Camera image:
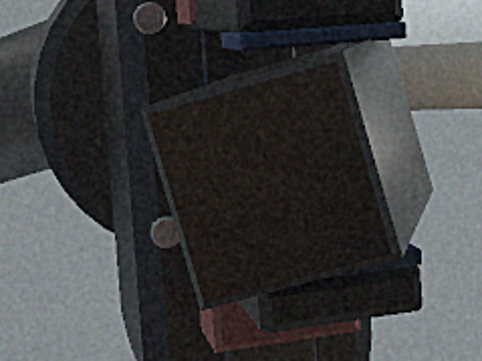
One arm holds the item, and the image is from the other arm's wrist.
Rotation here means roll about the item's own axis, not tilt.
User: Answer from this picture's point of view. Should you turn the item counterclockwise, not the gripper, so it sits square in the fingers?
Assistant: No
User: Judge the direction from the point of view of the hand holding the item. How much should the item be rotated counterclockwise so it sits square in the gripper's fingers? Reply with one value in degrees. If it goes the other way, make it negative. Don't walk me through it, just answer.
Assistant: 12.2
